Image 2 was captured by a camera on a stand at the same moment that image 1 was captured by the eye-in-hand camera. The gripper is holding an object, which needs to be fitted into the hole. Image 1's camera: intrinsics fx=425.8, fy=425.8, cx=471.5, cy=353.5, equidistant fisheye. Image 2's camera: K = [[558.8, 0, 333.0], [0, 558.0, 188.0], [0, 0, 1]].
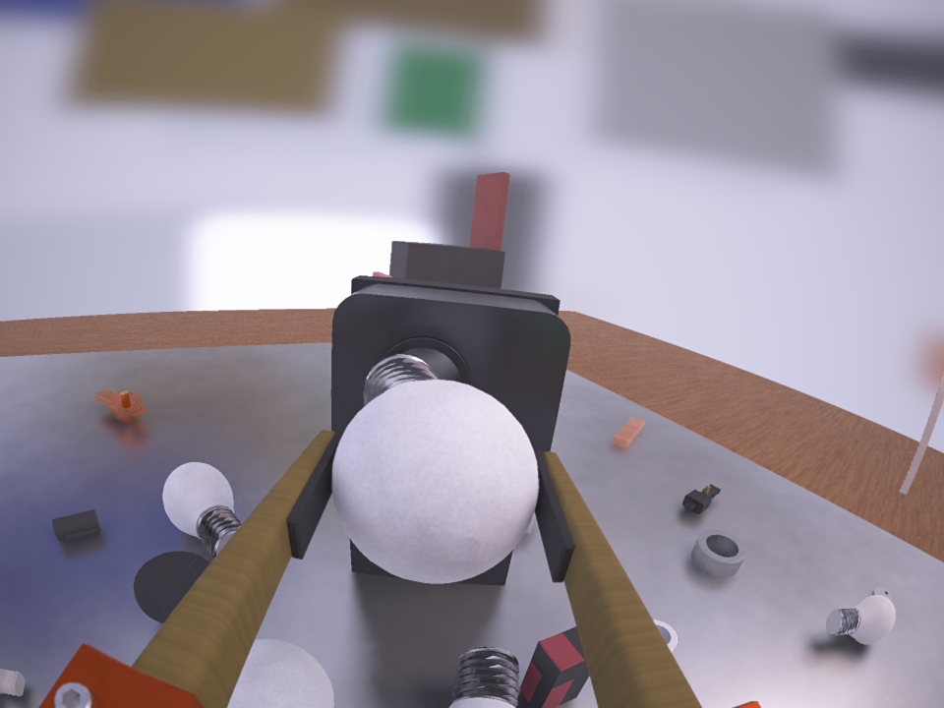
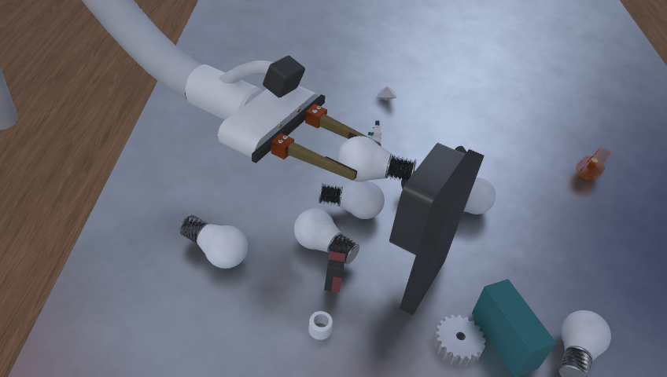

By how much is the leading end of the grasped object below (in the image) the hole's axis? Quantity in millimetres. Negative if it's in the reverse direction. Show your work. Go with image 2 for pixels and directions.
Leading end at [413, 171], hole at [417, 179]
Gap along the axis ≈ 6.9 mm
Pushed straight in, it lands at [420, 174]
Its miss has a component of 5.1 px up in the image
Scale that way ≈ 1.02 px/mm
Offset = 5.1 / 1.02 = 5.0 mm
Final answer: -5.0
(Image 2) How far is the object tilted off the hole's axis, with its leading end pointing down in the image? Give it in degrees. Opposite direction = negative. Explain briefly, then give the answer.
Leading end at [413, 171]
50 mm back along its center line: [364, 160]
If it were straight, that would be at [369, 151]
The difference has a component of 9.5 px down in the image
At about 0.99 px/mm, that's 9.5 / 0.99 = 9.6 mm
Its back end leans asin(9.6 / 50) = 11° that way, so its leading end points up in the image
Final answer: -11
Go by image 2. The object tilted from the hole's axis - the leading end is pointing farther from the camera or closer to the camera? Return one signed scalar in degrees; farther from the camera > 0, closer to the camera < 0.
11
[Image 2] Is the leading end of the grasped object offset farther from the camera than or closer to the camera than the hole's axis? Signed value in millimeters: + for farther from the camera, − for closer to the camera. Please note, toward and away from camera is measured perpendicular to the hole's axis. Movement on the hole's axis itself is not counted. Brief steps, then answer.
Image 2: leading end at [413, 171], hole at [417, 179]
Image 1: leading end at [400, 388], hole at [422, 385]
Let g be the gap along the axis, d the offset away from image 2's camera, and s the offset downward in image 2
s ≈ -5.0 mm
In image 2 it looks 5.9 mm out along the axis: 0.98 g - 0.19 d = 5.9
In image 1 it looks 3.0 mm out along the axis: 0.35 g + 0.72 d + 0.6 s = 3.0
Solving: g = 7.0 mm, d = 4.9 mm
Final answer: 4.9
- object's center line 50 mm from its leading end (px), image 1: [430, 469]
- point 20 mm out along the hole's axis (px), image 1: [417, 407]
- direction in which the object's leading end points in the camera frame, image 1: [-0.29, -0.31, 0.91]
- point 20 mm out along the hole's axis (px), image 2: [398, 170]
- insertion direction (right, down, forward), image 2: [0.85, 0.42, -0.31]
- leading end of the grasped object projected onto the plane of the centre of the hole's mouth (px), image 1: [403, 381]
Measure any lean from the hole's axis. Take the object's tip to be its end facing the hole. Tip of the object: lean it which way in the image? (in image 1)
Right
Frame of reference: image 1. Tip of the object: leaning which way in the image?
Left
